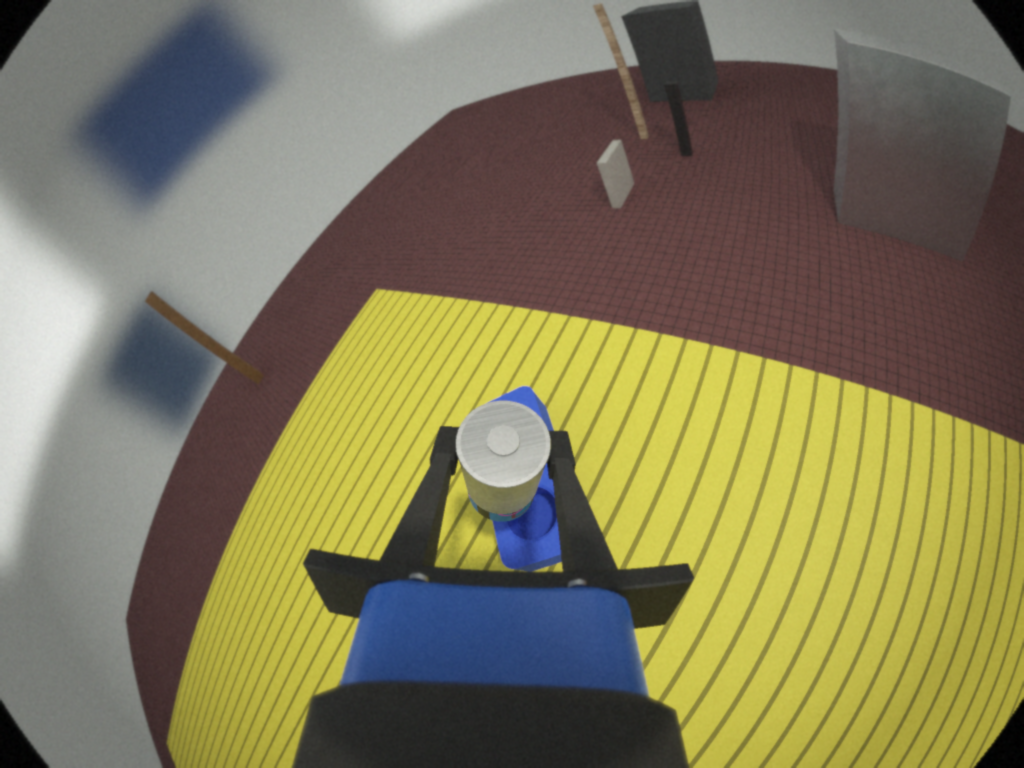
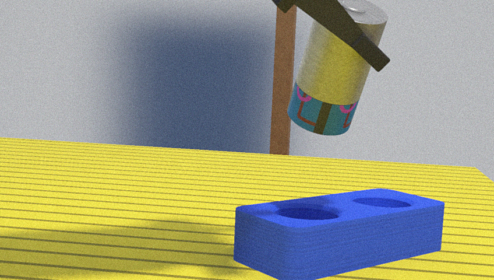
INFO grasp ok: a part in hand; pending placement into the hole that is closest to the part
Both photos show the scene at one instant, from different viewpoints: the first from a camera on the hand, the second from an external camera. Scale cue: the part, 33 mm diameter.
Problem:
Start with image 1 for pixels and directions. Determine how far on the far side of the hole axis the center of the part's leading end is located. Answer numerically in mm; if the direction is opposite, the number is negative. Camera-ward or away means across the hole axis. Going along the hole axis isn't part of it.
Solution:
-3.9
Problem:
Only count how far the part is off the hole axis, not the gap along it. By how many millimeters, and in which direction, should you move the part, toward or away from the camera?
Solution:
3.9 mm away from the camera
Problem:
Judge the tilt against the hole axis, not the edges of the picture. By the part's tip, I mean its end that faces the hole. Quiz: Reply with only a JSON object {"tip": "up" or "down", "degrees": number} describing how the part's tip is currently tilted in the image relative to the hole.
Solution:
{"tip": "down", "degrees": 14}
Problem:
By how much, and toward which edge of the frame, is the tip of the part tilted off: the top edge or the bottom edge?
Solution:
14° toward the bottom edge
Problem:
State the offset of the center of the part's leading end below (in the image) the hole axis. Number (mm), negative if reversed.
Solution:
-3.5
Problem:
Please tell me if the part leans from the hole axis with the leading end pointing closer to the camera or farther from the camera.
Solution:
farther
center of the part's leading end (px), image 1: x=501, y=489
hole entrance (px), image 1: x=530, y=512
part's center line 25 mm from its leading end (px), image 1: x=502, y=473
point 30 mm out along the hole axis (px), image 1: x=509, y=501
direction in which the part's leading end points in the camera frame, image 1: [-0.04, 0.53, 0.85]
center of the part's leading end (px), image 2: x=318, y=117
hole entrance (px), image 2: x=306, y=211
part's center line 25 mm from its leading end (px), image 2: x=332, y=75
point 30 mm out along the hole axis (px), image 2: x=309, y=154
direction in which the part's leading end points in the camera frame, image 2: [-0.22, 0.82, 0.53]
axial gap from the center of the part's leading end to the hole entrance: 49.6 mm
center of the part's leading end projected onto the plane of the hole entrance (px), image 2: x=312, y=213
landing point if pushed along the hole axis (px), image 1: x=538, y=510
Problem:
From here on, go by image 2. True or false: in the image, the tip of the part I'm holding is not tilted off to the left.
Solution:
False
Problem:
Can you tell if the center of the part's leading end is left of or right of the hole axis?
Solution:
right
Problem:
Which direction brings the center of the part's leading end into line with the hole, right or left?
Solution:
left
